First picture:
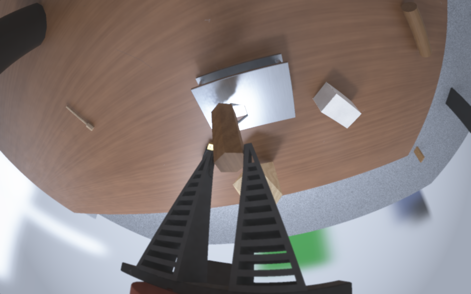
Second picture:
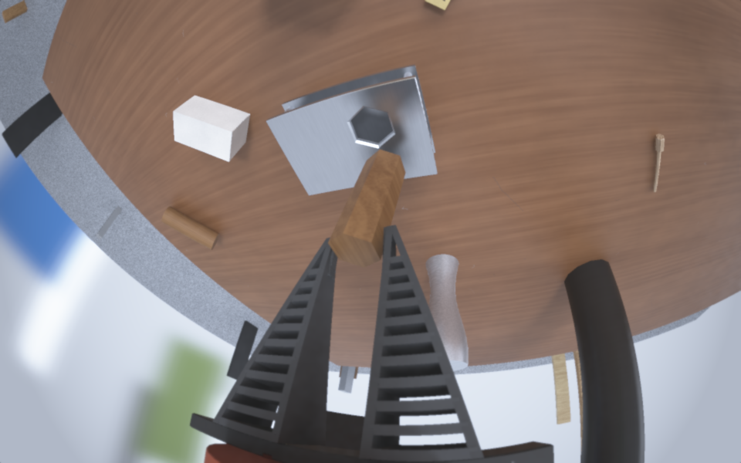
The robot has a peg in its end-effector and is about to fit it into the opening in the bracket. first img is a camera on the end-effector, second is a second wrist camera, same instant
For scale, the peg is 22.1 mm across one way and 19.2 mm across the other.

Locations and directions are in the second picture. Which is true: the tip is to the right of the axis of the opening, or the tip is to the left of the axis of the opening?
Right

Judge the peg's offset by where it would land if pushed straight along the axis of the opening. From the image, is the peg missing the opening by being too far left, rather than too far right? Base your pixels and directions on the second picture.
No

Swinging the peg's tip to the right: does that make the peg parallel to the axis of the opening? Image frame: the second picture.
No

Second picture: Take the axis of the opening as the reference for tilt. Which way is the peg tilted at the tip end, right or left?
Right

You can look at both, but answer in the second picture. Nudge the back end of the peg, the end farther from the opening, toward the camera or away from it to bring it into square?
Toward the camera

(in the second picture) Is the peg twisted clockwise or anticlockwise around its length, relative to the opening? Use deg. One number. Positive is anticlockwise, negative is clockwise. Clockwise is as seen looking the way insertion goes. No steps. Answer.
2

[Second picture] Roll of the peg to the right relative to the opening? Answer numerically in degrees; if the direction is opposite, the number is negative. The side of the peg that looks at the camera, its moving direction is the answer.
-2

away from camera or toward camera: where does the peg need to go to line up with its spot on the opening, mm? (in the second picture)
toward camera, 12.0 mm

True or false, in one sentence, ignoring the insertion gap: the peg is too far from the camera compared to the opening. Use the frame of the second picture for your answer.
True, it is too far from the camera.

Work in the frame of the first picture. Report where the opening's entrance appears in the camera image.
[235, 113]

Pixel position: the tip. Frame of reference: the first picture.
[223, 112]

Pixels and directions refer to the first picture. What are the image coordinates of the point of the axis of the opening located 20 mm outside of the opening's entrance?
[235, 126]

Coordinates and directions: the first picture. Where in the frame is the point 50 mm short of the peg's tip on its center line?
[229, 154]

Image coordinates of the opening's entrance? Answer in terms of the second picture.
[371, 127]

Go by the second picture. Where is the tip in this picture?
[386, 166]

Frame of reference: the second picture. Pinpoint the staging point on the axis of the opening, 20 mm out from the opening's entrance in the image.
[366, 145]

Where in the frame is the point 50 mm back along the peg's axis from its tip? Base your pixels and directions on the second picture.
[359, 237]

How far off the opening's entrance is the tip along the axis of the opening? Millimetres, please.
17.4 mm

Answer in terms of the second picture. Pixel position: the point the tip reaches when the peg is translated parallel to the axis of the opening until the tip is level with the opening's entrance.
[388, 149]

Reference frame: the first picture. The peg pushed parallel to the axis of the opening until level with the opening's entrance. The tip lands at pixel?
[224, 102]

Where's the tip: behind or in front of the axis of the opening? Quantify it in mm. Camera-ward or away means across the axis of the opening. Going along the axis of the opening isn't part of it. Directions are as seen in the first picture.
In front, 13.4 mm
